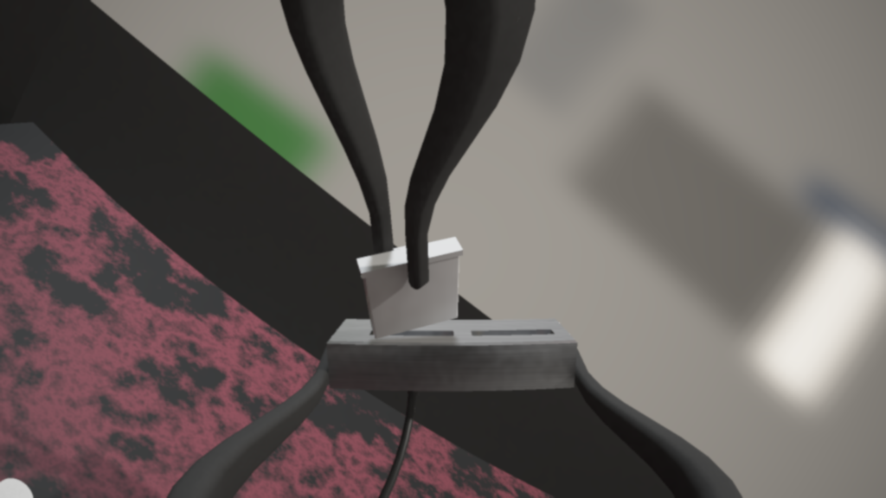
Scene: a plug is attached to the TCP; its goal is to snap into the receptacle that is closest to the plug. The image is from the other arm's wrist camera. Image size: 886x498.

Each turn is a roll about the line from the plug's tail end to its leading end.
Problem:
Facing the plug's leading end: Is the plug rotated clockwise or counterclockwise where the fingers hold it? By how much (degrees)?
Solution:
28° counterclockwise
